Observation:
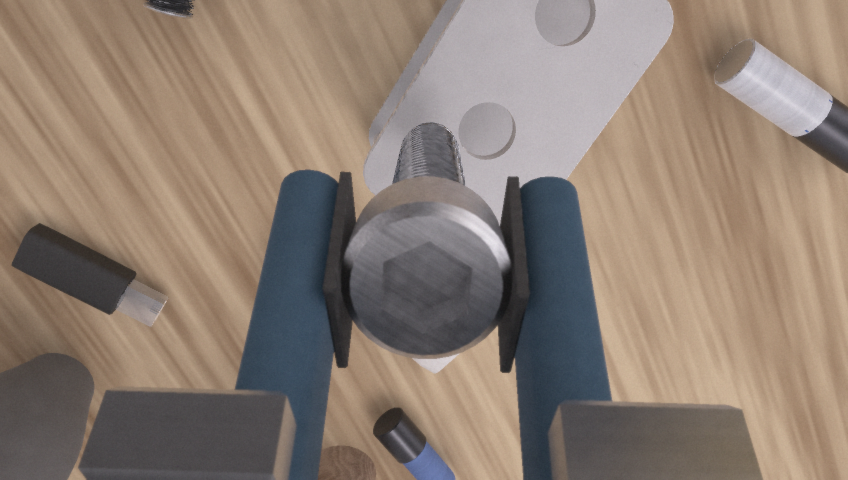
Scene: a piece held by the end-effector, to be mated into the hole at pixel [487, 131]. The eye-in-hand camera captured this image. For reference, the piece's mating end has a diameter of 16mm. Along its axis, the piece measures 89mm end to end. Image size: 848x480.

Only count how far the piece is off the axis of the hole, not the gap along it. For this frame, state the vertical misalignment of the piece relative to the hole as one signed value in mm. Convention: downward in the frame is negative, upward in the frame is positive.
-3 mm
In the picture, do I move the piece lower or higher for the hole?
Move it higher in the picture.
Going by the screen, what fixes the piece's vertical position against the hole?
Bring it higher
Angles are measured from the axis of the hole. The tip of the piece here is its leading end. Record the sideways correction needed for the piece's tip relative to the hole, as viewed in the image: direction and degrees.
Left, 3.5°
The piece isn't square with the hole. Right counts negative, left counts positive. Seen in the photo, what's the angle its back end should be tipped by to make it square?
-3.5°
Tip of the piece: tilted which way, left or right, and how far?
3.5° to the right
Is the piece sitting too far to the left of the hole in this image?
Yes
